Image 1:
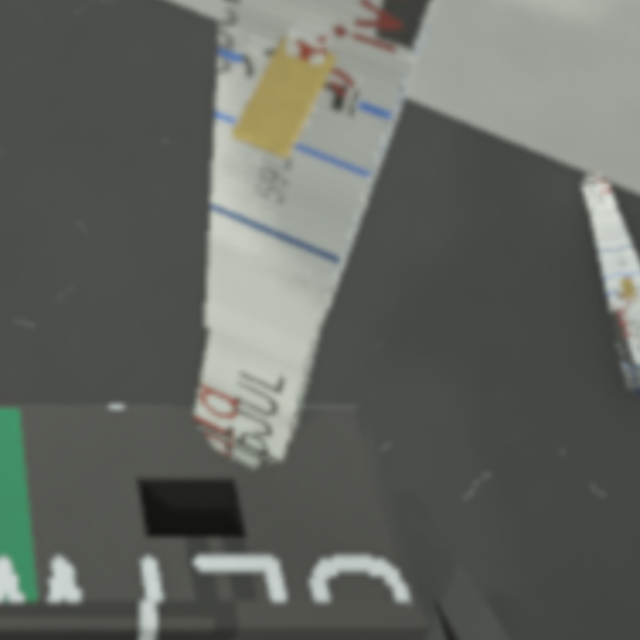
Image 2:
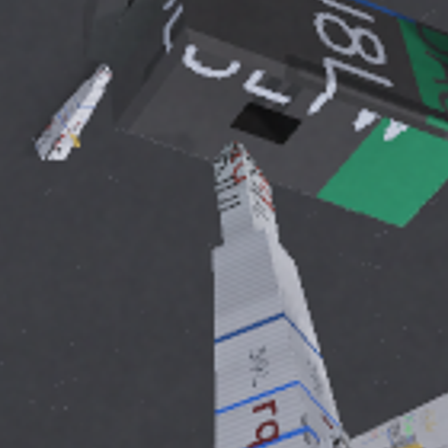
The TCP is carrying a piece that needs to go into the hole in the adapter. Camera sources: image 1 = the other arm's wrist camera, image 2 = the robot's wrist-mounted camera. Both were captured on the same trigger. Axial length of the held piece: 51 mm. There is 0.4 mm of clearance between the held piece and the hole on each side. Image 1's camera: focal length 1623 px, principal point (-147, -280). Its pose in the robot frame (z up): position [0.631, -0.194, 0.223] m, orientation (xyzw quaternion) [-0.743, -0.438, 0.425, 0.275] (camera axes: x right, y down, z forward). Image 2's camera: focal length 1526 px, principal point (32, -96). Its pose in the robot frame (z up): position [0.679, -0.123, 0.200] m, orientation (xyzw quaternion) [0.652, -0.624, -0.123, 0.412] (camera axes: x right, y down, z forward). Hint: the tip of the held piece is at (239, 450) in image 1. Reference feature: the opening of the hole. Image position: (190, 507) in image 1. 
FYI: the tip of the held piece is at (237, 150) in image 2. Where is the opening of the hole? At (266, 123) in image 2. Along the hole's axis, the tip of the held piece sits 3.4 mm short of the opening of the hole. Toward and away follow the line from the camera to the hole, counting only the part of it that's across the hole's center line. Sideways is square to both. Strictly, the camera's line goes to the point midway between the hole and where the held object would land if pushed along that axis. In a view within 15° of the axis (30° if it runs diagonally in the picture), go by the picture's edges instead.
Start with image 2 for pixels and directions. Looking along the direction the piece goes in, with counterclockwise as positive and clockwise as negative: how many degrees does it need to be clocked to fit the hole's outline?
31°
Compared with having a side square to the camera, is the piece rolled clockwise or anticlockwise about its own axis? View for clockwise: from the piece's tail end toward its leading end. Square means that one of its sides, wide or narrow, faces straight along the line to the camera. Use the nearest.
anticlockwise
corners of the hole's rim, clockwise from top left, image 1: (136, 478), (234, 478), (247, 537), (145, 537)
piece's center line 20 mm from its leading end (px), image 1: (289, 216)
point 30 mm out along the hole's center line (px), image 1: (259, 146)
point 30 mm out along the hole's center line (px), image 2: (315, 400)
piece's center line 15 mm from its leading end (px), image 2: (257, 281)
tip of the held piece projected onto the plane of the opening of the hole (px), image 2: (233, 124)
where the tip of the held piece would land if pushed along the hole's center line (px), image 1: (232, 485)
